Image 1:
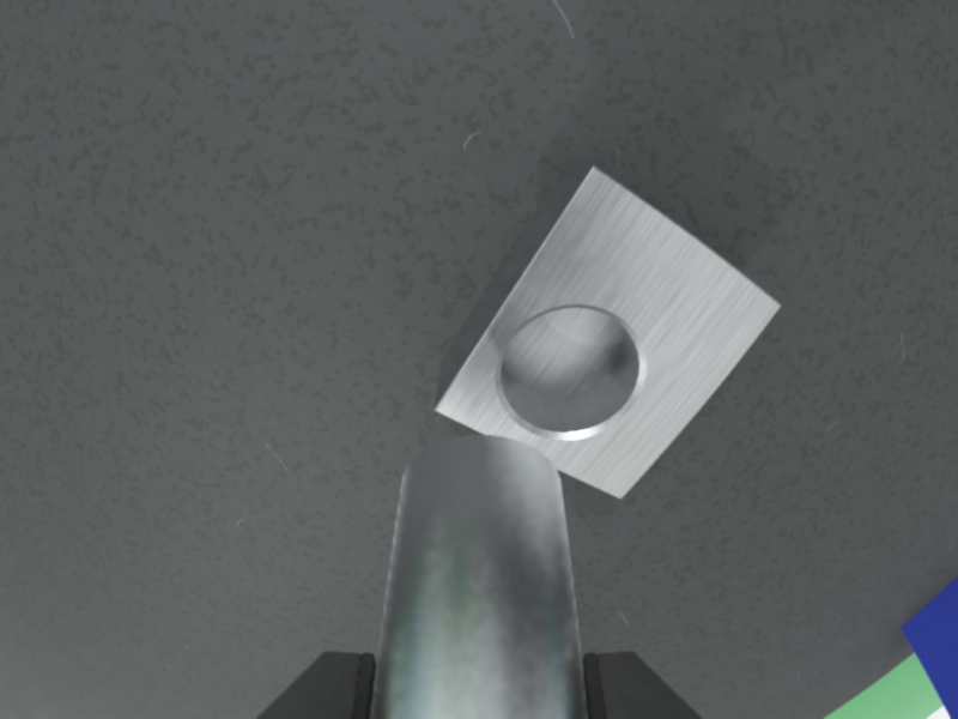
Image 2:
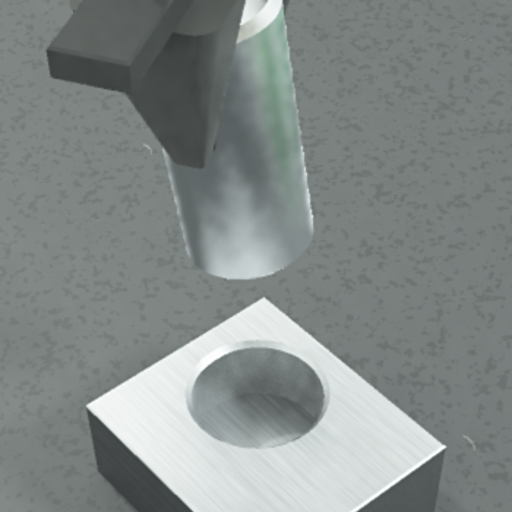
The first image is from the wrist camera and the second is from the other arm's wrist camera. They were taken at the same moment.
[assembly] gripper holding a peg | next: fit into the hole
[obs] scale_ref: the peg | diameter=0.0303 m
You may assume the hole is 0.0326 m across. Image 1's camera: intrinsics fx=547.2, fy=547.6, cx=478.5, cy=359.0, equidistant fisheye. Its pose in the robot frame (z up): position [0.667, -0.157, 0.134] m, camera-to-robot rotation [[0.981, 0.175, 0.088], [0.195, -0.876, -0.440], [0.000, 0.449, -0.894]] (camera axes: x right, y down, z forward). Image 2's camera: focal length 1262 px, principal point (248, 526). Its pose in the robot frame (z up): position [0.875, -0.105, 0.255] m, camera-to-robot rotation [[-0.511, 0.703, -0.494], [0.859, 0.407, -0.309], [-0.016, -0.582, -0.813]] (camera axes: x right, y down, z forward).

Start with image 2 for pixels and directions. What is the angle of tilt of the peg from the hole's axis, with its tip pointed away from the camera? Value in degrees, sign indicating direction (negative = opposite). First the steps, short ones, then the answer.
If it were straight, the peg would be seen about 48° from end-on
It's seen about 52° from end-on
Its tail end leans 52 - 48 = 4° farther from the camera, so its tip points closer to the camera
=> -4

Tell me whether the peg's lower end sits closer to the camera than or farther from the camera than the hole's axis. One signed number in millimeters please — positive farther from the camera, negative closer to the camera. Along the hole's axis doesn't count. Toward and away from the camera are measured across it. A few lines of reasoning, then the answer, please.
Image 2: tip at (250, 242), hole at (257, 392)
Image 1: tip at (481, 485), hole at (572, 376)
Let g be the gap along the axis, d the offset away from image 2's camera, and s the offset to the right in image 2
s ≈ -1.0 mm
In image 2 it looks 35.2 mm out along the axis: 0.67 g + 0.75 d = 35.2
In image 1 it looks -22.5 mm across the axis (right is positive): -1.0 d = -22.5
Solving: g = 27.4 mm, d = 22.5 mm
=> +22.5

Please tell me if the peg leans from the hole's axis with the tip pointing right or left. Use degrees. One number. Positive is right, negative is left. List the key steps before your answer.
Tip at (250, 242)
30 mm back along its center line: (230, 132)
If it were straight, that would be at (248, 136)
The difference has a component of 18.6 px left
At about 4.61 px/mm, that's 18.6 / 4.61 = 4.0 mm
Its tail end leans asin(4.0 / 30) = 8° that way, so its tip points right
=> +8
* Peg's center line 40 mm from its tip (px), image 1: (479, 682)
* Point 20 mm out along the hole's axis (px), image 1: (586, 425)
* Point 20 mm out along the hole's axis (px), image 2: (256, 334)
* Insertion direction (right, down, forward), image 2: [0.02, 0.58, 0.81]
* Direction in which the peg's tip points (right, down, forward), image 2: [0.15, 0.62, 0.77]
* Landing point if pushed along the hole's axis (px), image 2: (252, 325)
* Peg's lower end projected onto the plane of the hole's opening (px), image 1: (480, 409)
